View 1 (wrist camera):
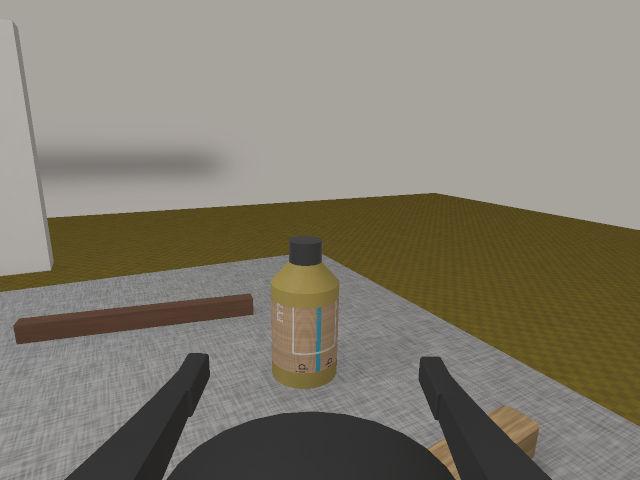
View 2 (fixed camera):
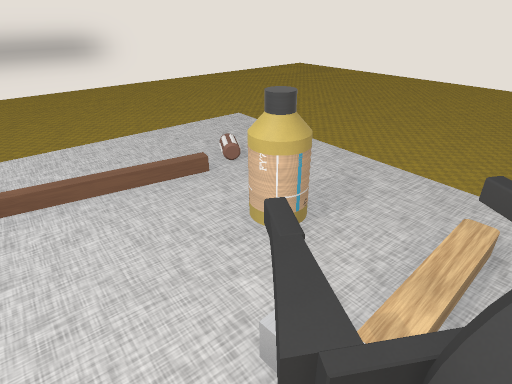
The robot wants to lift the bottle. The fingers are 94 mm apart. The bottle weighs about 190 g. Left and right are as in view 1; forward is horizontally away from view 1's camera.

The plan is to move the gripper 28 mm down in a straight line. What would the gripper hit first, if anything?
Nothing
